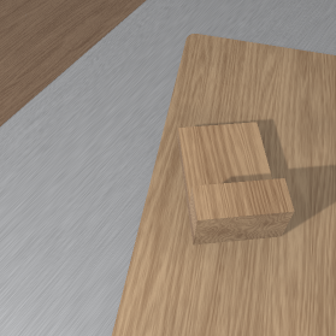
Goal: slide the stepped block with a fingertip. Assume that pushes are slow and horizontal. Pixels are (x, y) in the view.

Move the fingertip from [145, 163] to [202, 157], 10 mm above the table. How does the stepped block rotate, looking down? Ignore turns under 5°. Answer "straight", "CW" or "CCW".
CW
